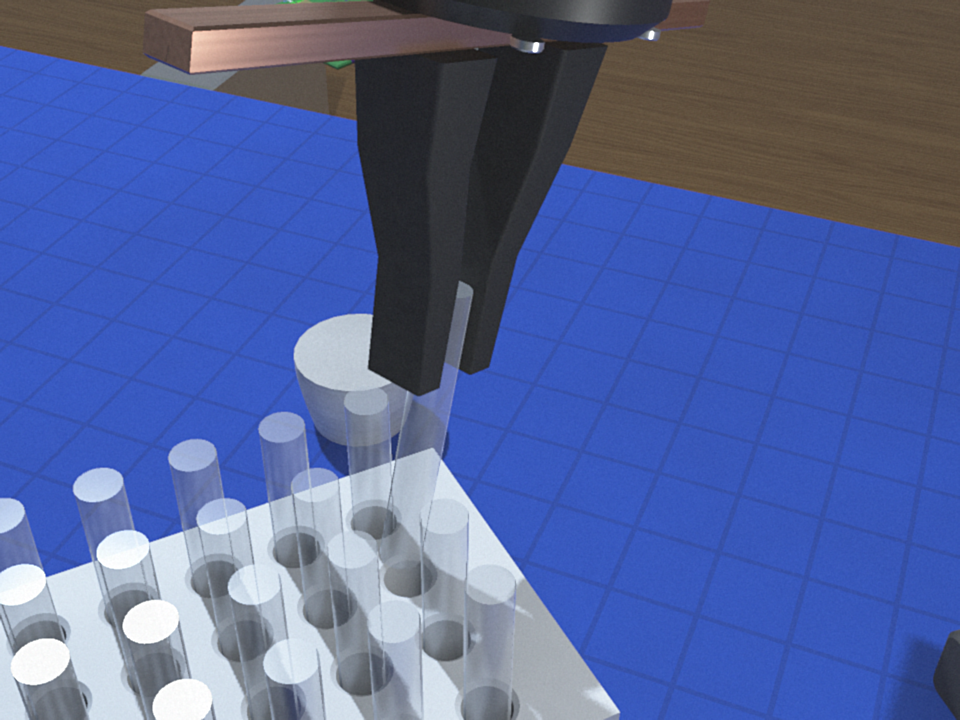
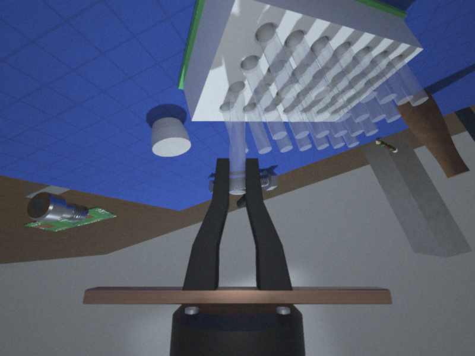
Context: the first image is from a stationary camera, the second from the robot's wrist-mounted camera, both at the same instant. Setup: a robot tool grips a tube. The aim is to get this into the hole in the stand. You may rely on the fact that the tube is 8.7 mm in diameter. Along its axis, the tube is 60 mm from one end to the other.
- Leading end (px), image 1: (400, 557)
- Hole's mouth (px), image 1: (407, 575)
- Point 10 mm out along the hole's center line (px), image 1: (406, 540)
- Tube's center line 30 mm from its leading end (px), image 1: (423, 429)
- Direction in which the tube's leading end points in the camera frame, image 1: [-0.18, 0.88, 0.43]
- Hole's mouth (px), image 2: (237, 88)
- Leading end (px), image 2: (237, 95)
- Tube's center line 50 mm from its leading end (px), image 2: (237, 174)
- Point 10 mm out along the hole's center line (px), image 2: (242, 102)
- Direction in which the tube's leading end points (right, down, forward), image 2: [0.00, -0.95, 0.32]
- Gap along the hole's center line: 2.4 mm
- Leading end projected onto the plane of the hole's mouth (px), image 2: (236, 92)
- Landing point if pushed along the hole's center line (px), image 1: (400, 566)

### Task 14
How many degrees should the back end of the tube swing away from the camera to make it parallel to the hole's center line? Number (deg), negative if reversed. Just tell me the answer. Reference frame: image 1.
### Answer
-11.9

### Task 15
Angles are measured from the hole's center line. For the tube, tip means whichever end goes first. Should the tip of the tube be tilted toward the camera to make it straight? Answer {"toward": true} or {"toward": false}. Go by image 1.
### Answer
{"toward": false}

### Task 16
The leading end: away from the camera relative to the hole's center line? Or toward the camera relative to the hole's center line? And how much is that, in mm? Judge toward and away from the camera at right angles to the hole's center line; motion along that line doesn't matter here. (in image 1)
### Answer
Away, 2.5 mm

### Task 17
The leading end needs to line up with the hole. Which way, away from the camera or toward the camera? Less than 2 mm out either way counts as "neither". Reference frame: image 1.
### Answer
Toward

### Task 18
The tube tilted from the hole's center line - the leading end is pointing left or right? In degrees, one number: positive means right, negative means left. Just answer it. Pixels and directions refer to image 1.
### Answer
-10.5
